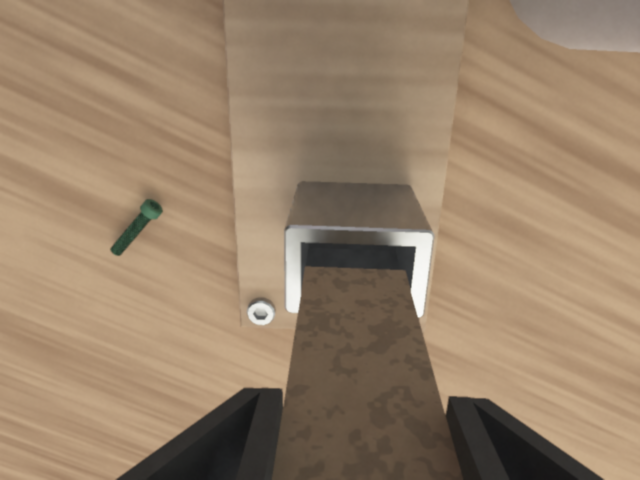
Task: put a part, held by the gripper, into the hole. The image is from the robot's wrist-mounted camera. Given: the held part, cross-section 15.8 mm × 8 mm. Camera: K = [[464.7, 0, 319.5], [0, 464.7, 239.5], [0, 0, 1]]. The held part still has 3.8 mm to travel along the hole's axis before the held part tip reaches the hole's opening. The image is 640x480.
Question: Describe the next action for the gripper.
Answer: It's lined up and straight, so push it straight in.

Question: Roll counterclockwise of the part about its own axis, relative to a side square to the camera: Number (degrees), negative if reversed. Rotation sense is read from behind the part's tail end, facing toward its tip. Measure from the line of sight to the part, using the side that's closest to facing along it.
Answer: -5

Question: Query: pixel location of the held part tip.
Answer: [353, 289]

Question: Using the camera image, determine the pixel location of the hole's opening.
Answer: [356, 274]

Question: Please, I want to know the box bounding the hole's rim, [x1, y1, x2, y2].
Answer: [300, 242, 416, 305]

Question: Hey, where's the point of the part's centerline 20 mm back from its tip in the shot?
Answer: [357, 370]

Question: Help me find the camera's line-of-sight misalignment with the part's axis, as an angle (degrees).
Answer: 30

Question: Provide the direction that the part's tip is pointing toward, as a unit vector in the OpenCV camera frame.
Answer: [0.04, -0.40, 0.92]

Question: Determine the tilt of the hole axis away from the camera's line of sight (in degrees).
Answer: 28

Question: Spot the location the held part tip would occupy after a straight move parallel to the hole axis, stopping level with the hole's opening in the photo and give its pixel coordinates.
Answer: [353, 278]

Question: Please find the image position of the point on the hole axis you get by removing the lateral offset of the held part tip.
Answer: [357, 285]
